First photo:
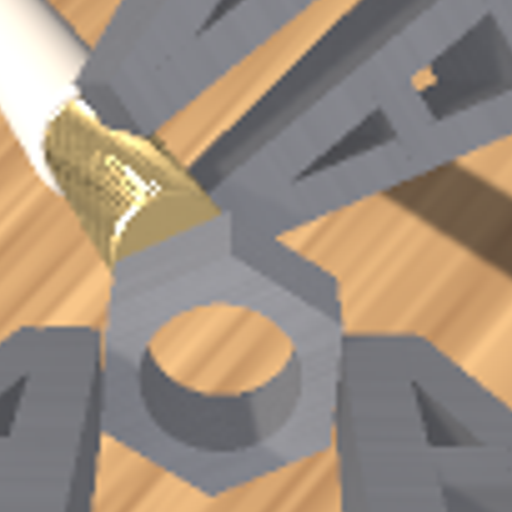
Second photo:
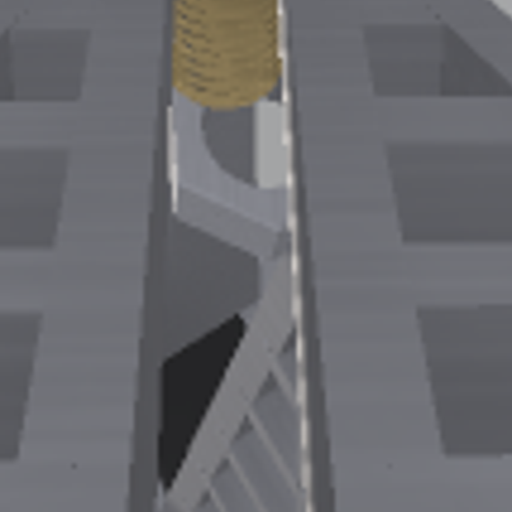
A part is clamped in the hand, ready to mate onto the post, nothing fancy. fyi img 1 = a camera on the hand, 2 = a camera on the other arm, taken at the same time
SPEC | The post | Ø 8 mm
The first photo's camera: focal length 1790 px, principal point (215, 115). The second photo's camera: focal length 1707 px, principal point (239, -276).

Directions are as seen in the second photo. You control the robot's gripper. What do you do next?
Swing the part's tail end 4° right and 15° towards the camera, pivoting on its leading end. Shift the part 0.3 cm left. Then guide it straight on.
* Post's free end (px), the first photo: (173, 251)
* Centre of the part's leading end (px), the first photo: (221, 325)
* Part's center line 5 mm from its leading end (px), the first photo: (220, 364)
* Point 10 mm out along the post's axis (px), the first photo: (213, 305)
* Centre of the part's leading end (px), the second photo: (266, 122)
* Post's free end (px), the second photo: (224, 62)
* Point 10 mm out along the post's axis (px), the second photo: (225, 154)
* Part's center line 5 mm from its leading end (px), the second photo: (260, 149)
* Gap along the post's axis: 0.7 cm
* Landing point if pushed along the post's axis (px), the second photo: (267, 59)
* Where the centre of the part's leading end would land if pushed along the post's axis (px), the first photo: (194, 288)
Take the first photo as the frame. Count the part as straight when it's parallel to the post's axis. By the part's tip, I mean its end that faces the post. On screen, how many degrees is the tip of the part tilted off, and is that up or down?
5°, up
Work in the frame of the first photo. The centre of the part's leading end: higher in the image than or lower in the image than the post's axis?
Lower
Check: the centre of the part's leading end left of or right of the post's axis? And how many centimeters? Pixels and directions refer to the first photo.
Right, 0.1 cm
